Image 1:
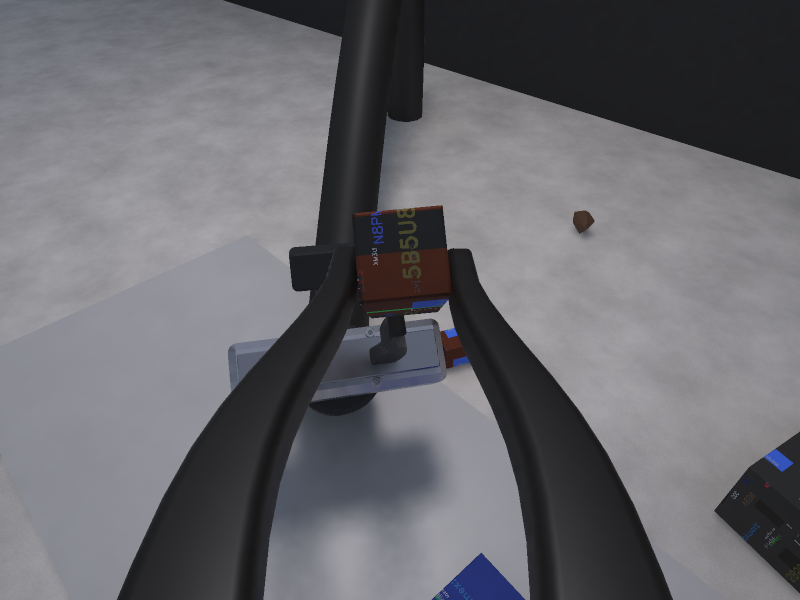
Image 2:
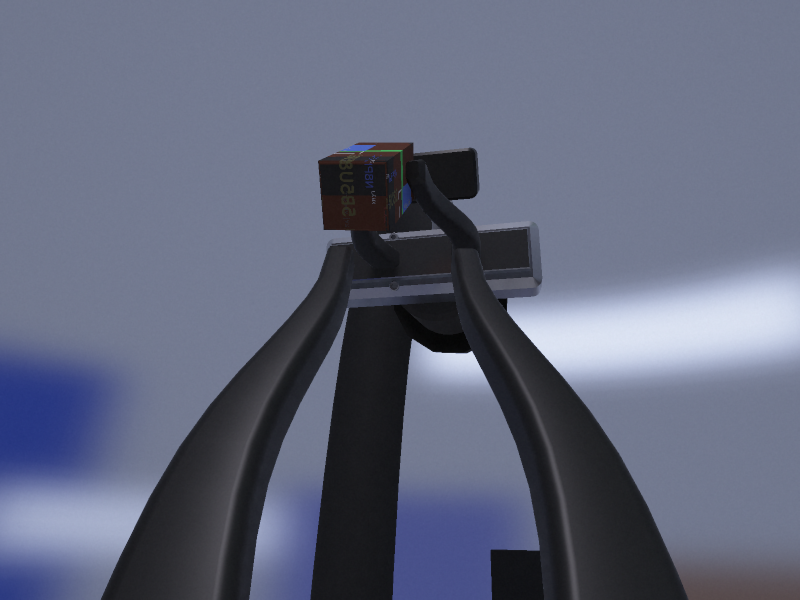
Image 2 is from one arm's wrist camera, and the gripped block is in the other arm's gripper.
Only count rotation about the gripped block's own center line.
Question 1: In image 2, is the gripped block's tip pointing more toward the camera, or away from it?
toward
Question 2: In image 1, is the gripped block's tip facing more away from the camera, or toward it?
away
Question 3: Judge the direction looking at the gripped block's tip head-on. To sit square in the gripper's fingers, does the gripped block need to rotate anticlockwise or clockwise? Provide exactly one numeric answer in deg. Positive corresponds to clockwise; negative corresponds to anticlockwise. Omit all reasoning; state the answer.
-6
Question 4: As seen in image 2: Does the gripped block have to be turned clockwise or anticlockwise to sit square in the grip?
anticlockwise
